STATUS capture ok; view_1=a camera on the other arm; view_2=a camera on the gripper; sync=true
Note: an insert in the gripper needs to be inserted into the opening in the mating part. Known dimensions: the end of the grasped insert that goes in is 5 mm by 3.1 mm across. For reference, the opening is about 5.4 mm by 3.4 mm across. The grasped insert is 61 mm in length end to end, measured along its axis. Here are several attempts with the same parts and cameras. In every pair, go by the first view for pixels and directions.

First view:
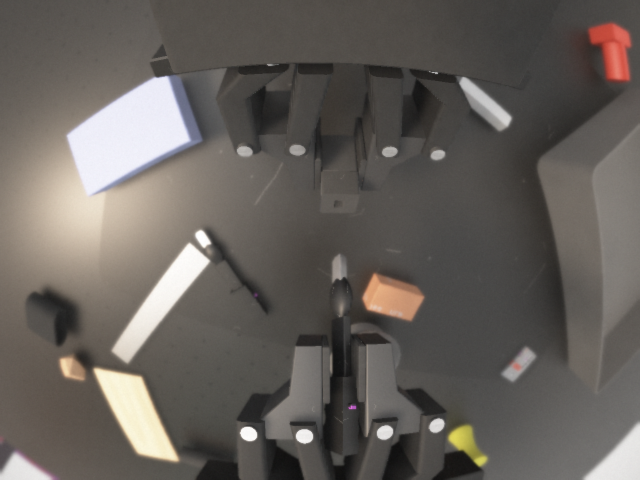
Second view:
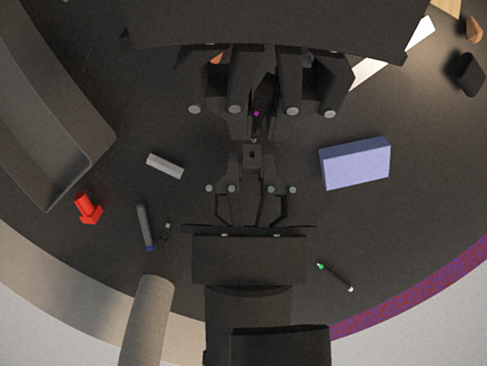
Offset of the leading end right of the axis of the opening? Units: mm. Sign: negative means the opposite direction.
-0.3

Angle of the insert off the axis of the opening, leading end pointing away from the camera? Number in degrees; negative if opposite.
6

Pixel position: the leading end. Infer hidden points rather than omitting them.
(340, 256)

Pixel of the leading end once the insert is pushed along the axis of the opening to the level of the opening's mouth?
(338, 208)

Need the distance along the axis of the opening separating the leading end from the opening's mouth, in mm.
17.2

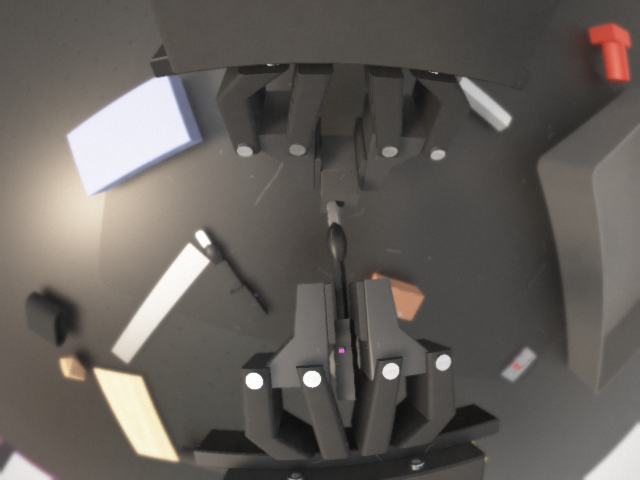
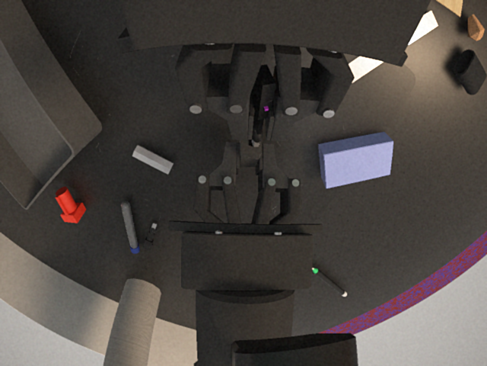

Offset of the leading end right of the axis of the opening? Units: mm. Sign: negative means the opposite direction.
-2.1

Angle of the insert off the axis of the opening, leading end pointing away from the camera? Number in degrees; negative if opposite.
-1

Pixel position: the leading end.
(332, 203)

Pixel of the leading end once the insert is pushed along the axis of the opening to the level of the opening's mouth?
(332, 202)

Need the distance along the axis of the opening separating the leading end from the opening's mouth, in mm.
0.2

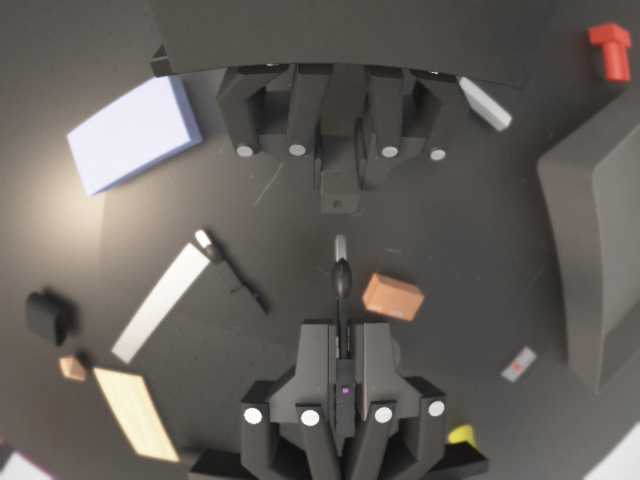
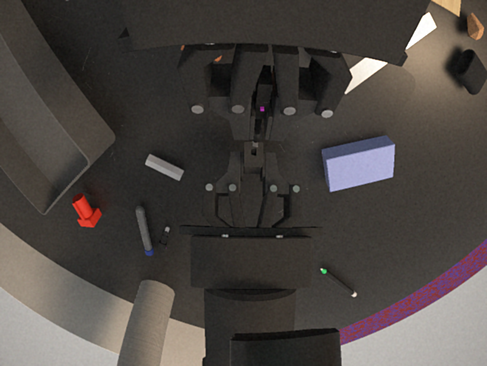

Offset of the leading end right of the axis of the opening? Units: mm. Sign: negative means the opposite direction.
0.0

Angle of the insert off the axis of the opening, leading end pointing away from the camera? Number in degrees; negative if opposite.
0

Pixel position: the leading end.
(340, 236)

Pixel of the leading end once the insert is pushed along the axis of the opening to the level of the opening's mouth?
(339, 204)

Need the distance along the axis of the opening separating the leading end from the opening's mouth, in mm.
11.6
